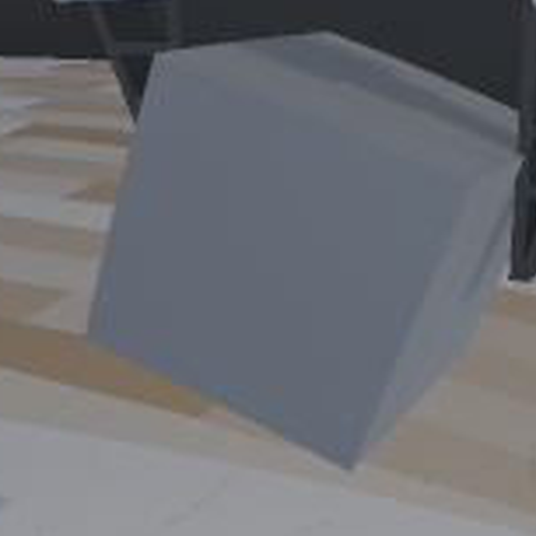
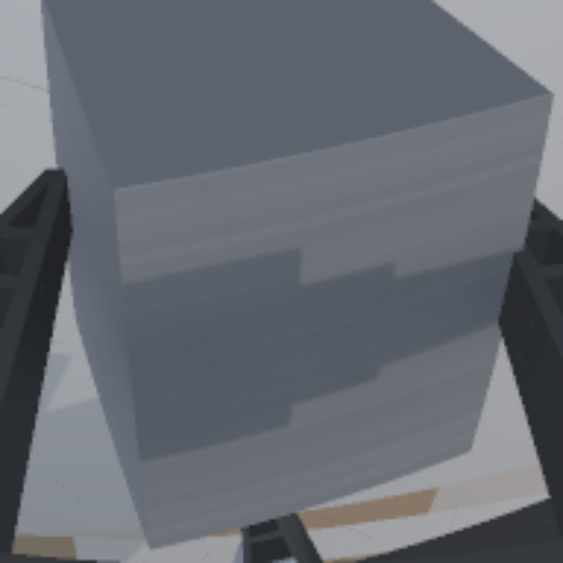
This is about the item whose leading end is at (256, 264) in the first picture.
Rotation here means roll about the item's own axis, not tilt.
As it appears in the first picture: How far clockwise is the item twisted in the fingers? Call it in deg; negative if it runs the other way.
+19
